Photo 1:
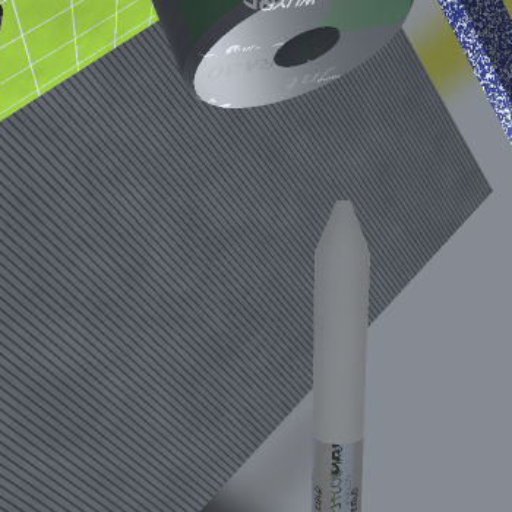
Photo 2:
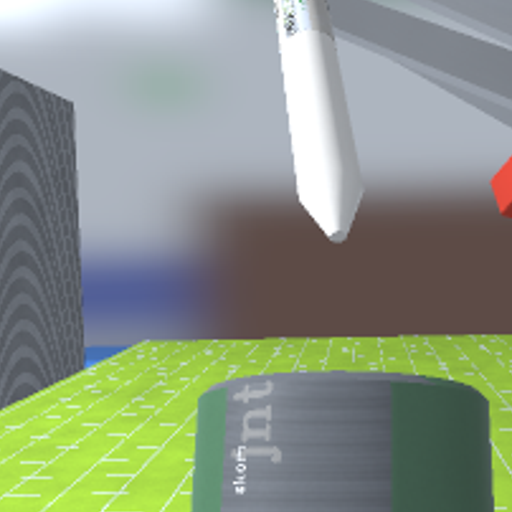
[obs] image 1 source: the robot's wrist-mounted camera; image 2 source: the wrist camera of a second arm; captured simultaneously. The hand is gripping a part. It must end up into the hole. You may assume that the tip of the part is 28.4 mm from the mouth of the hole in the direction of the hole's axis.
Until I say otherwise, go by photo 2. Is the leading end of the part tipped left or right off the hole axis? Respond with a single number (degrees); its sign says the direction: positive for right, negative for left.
8

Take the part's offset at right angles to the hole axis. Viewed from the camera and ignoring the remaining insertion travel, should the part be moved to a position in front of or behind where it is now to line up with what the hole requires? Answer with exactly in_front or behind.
in_front

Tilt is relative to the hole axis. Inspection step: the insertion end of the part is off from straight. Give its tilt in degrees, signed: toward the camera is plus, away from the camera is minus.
20°
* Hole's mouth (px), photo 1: [307, 48]
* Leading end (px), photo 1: [343, 201]
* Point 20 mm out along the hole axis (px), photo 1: [342, 154]
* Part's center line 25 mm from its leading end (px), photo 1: [340, 318]
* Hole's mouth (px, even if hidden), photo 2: [358, 396]
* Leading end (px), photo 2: [338, 236]
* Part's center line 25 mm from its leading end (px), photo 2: [322, 140]
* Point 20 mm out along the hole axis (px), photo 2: [359, 280]
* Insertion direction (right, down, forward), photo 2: [-0.01, 0.95, -0.30]
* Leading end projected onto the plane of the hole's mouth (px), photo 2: [336, 397]
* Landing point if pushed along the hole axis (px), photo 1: [295, 59]

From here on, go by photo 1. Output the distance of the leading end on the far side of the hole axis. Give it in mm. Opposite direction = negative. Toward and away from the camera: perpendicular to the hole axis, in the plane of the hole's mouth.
3

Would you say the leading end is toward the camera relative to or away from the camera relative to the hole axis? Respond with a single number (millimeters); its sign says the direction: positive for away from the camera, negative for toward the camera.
3
